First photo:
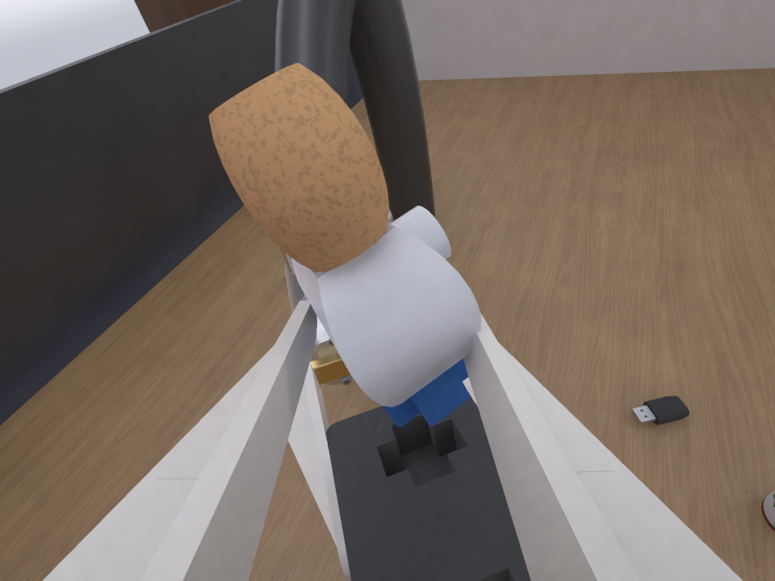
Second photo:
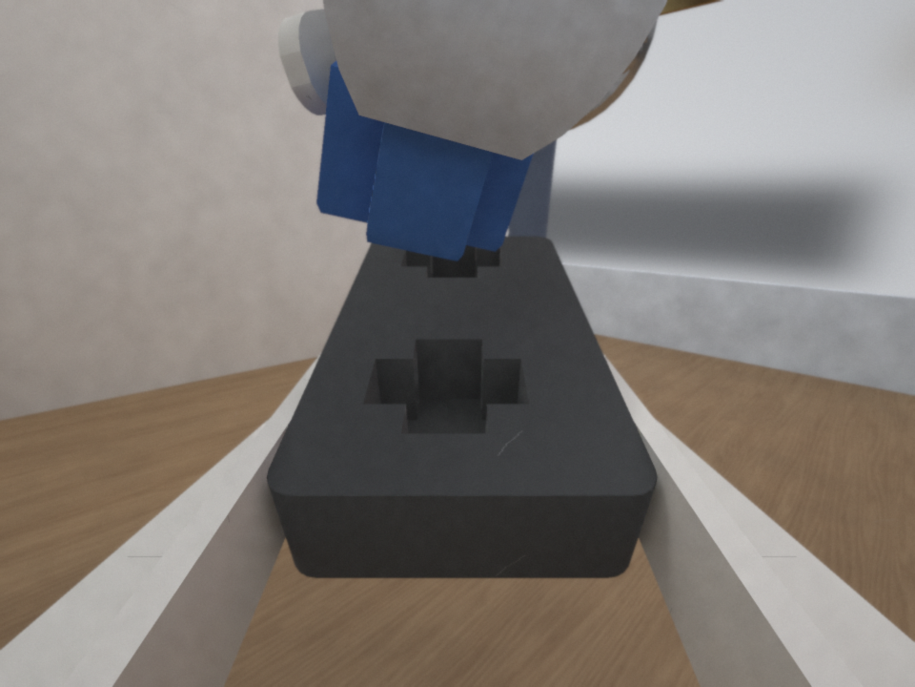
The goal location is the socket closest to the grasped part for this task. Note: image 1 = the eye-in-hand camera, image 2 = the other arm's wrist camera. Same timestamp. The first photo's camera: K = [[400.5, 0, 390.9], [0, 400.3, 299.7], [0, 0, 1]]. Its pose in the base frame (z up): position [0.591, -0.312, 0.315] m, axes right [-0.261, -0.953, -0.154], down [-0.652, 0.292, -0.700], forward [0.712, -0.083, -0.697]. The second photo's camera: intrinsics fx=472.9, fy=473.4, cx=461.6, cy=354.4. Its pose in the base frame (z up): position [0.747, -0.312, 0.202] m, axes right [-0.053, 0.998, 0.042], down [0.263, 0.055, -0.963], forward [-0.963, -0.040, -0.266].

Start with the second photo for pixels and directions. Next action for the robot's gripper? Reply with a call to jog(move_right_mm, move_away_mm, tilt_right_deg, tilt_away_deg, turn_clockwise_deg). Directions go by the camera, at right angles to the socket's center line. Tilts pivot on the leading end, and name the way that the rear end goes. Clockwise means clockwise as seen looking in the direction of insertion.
jog(5.6, -7.1, -15, 2, 7)
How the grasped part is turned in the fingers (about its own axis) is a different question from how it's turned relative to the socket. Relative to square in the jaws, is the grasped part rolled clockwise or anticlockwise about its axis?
Anticlockwise
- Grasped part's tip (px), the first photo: (429, 387)
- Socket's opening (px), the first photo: (421, 446)
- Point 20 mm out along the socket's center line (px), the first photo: (411, 405)
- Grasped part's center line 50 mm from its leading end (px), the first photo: (352, 263)
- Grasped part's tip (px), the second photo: (410, 218)
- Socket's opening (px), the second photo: (447, 379)
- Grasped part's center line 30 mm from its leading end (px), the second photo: (455, 15)
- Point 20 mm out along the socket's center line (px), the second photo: (445, 288)
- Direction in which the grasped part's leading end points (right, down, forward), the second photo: [-0.27, 0.80, 0.54]
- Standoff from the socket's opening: 30.3 mm
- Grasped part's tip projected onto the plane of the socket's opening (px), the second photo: (419, 361)
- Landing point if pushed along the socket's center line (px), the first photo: (442, 453)
